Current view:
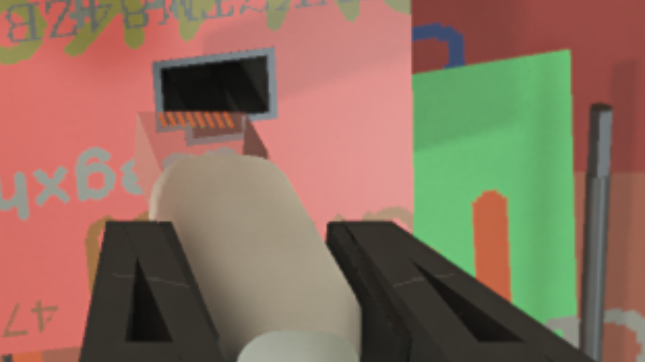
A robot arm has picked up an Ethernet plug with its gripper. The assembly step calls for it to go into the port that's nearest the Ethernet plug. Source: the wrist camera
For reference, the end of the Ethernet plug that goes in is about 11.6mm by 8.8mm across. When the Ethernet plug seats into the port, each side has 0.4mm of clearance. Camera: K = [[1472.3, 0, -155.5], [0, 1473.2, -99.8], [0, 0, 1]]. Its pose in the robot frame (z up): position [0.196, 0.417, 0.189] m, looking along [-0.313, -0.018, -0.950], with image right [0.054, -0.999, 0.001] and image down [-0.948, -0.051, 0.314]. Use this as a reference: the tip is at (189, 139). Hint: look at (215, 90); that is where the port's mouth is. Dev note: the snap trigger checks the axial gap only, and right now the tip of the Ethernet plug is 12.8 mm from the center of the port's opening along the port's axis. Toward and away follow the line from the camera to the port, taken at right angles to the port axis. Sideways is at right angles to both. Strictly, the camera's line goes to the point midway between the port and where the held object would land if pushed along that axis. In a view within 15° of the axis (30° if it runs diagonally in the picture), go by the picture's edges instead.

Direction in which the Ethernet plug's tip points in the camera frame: [0.03, -0.28, 0.96]
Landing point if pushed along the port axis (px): (164, 87)
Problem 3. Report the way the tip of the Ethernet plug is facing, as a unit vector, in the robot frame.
[-0.03, -0.03, -1.00]
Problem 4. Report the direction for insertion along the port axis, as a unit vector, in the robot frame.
[0.00, 0.00, -1.00]
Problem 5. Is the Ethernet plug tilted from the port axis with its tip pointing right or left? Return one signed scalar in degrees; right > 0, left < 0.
0
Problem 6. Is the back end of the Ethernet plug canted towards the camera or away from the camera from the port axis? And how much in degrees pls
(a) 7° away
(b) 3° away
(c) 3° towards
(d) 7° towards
c
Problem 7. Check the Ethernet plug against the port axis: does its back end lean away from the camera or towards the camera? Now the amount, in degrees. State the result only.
Towards, 3°
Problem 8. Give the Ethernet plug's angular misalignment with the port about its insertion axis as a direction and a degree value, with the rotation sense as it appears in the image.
clockwise 8 deg
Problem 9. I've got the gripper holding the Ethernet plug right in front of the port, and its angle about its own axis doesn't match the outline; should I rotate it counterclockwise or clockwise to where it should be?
Rotate it 8° counterclockwise.
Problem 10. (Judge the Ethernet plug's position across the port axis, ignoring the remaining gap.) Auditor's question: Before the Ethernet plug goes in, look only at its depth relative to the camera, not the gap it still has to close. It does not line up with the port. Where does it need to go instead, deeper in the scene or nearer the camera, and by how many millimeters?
Deeper in the scene, 3.1 mm
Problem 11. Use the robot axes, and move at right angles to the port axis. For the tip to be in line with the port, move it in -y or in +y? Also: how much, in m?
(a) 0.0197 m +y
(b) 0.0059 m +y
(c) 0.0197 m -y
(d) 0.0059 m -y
d
